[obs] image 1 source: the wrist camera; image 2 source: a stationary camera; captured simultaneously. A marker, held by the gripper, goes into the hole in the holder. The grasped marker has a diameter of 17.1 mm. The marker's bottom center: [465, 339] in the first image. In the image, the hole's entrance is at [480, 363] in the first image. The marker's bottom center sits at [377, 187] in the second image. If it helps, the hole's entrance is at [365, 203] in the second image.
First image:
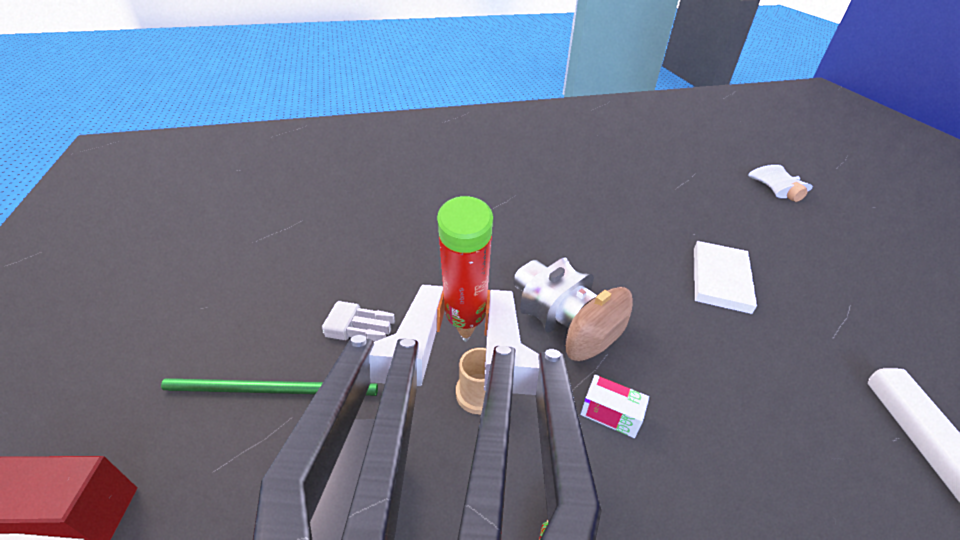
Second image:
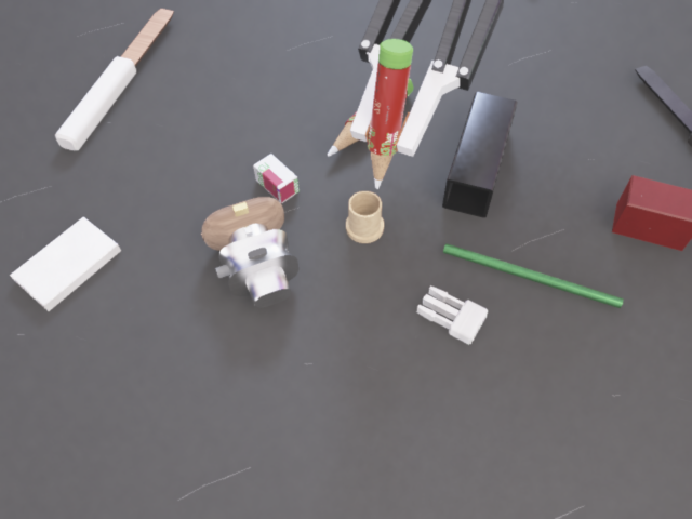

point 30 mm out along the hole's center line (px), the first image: [482, 323]
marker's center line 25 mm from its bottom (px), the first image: [465, 314]
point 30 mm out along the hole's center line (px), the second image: [365, 172]
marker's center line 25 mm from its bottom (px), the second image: [381, 153]
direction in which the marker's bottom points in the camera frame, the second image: [-0.08, 0.72, 0.68]
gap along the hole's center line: 18.6 mm
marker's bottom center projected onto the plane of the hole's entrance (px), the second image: [376, 206]
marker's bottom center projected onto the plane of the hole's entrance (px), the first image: [465, 364]

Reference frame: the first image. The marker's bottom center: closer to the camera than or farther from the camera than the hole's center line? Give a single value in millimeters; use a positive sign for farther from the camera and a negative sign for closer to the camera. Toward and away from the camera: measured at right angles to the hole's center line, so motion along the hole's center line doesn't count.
-0.4

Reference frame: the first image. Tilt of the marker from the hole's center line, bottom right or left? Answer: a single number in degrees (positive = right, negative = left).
-0.1

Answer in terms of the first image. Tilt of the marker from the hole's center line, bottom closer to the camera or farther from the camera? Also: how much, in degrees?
15.0° farther

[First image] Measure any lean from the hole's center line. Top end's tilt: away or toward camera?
toward
